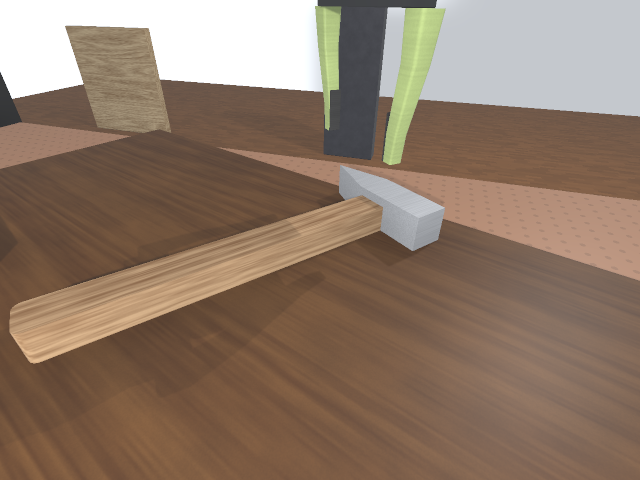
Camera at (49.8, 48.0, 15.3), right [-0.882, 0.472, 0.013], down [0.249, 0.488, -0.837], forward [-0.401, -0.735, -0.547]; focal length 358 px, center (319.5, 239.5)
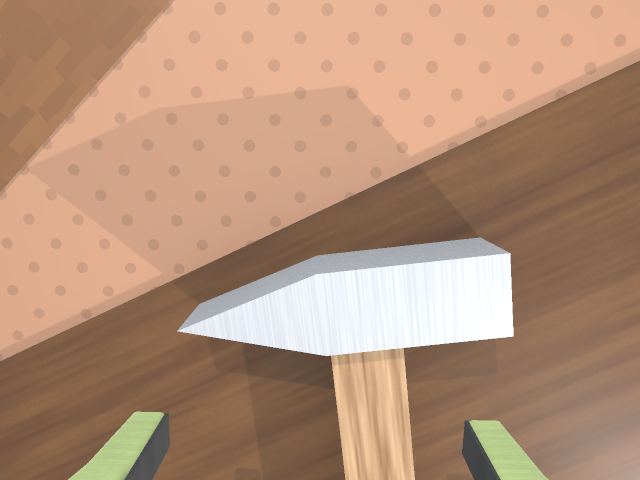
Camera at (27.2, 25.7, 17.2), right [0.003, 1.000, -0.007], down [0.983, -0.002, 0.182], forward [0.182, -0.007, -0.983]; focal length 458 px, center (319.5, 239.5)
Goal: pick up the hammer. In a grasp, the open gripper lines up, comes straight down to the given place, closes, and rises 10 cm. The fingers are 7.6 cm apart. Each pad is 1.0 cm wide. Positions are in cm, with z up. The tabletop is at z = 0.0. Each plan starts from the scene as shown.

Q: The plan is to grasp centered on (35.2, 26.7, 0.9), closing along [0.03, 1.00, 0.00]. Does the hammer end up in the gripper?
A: Yes

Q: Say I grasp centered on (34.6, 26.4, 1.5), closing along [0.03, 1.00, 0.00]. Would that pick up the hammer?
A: Yes
